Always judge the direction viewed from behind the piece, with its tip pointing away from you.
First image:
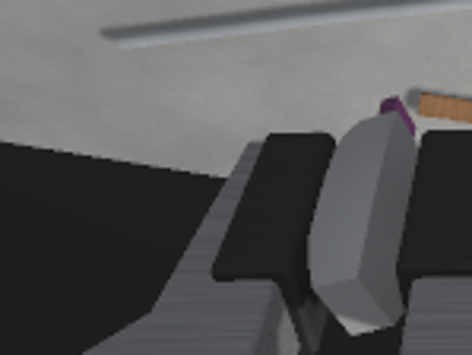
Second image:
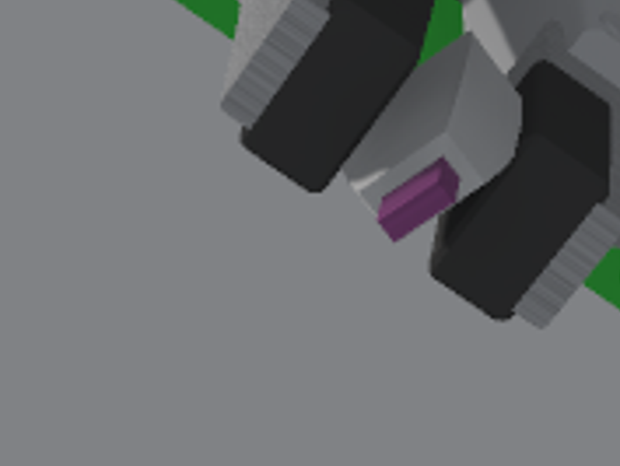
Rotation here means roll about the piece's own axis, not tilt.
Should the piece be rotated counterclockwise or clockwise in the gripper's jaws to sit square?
clockwise
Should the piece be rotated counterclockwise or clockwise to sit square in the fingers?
clockwise
